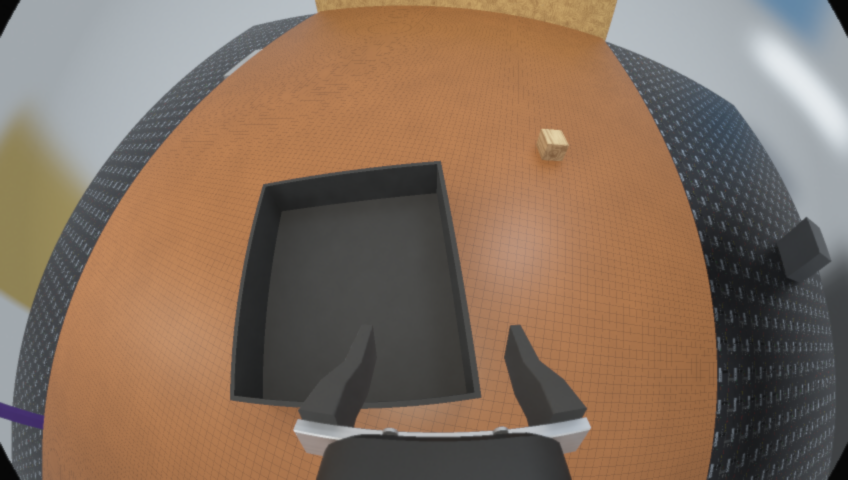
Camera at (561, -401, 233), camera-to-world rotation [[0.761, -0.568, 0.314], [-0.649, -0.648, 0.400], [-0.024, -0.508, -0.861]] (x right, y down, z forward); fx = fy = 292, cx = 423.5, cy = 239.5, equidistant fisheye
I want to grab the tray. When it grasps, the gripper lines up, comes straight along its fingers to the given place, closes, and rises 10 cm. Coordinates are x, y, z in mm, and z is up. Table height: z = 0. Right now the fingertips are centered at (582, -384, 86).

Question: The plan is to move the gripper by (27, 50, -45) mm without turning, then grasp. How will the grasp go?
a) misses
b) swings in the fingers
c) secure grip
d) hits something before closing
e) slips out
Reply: c

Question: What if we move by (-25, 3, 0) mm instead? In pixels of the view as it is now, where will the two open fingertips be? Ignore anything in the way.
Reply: (334, 366) and (467, 371)
